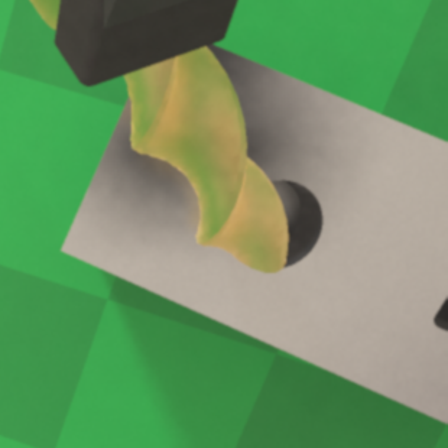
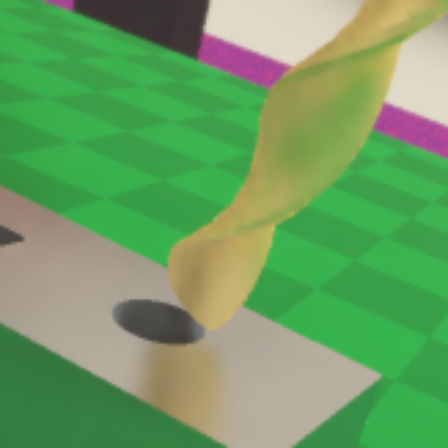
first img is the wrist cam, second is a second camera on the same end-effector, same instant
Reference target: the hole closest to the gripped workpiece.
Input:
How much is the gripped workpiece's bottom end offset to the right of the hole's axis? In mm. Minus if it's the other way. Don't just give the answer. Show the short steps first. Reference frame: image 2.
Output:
Leading end at (194, 295), hole at (159, 321)
Gap along the axis ≈ 4.1 mm
Pushed straight in, it lands at (188, 321)
Its miss has a component of 27.8 px to the right
Scale that way ≈ 7.23 px/mm
Offset = 27.8 / 7.23 = 3.8 mm
So: 3.8
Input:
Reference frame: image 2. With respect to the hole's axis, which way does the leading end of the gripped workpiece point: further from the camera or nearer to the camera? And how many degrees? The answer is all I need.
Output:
further, 27°
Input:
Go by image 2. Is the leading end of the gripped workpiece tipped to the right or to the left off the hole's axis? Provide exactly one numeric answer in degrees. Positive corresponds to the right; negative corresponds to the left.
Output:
-13
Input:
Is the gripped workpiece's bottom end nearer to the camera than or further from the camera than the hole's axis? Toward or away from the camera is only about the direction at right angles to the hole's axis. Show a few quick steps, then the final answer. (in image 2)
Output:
Leading end at (194, 295), hole at (159, 321)
Gap along the axis ≈ 4.1 mm
Pushed straight in, it lands at (188, 321)
Its miss has a component of 7.2 px further from the camera
Scale that way ≈ 3.05 px/mm
Offset = 7.2 / 3.05 = 2.4 mm
So: further
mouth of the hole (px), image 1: (276, 225)
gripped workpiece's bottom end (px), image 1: (251, 246)
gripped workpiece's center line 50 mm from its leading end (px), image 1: (160, 79)
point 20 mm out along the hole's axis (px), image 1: (289, 235)
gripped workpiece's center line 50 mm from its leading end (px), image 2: (380, 25)
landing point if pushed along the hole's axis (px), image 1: (250, 244)
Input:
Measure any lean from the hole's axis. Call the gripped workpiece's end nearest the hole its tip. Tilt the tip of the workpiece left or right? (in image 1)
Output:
Left
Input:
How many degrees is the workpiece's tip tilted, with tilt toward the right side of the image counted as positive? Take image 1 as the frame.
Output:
16°
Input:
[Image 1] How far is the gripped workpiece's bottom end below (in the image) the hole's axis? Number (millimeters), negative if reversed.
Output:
2.8
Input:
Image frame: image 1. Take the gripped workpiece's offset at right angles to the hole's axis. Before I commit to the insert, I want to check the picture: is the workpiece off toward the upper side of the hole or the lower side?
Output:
It's off toward the lower side in the picture.
